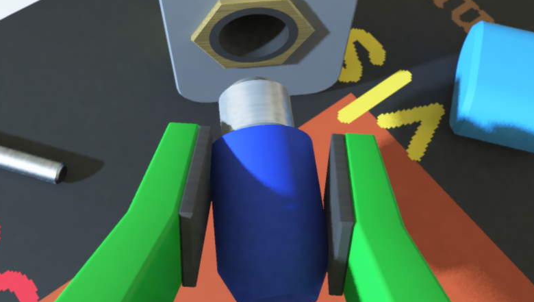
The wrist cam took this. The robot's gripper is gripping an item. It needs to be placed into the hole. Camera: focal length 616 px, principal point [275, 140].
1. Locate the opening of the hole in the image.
[253, 36]

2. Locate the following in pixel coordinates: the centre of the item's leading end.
[253, 90]

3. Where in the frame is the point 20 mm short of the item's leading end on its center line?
[263, 178]

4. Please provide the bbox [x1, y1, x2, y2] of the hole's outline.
[218, 13, 288, 57]

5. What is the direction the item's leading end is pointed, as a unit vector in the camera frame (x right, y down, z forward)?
[-0.12, -0.88, 0.46]

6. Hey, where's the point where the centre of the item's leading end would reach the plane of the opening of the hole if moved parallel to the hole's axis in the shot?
[246, 39]

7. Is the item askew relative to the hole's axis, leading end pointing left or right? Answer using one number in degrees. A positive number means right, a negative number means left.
0.0

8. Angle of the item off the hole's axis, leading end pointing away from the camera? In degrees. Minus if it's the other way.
0.0

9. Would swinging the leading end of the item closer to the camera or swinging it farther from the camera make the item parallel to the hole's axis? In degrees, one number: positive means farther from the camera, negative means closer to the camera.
0.0

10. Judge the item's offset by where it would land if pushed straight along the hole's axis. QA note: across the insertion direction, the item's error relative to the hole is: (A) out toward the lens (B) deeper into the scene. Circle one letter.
B

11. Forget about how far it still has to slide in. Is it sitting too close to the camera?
No

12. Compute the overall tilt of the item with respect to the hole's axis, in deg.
0.0
